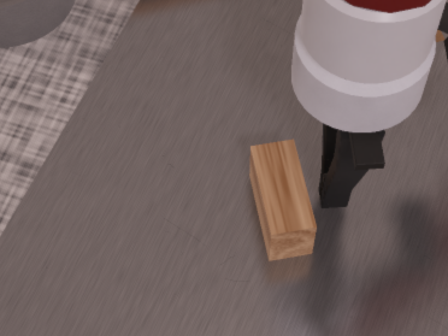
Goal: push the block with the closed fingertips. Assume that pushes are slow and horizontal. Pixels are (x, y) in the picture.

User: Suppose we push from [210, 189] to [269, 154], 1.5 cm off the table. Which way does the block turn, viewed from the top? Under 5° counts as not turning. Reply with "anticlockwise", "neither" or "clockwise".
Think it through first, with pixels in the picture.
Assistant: In the picture, it goes mostly right.
The center of mass is at [281, 200].
The push's line passes above the center of mass.
Pushing right, above the center of mass, turns it clockwise.
Answer: clockwise
